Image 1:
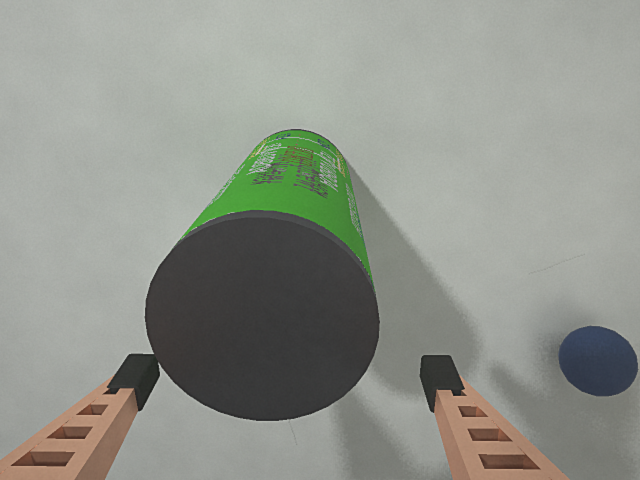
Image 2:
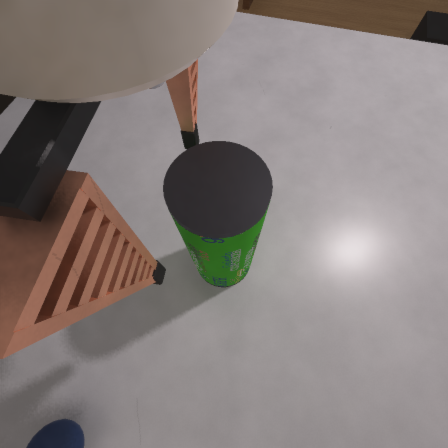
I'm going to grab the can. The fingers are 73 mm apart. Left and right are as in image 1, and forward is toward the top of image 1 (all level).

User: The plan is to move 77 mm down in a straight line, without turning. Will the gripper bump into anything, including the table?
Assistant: Yes.
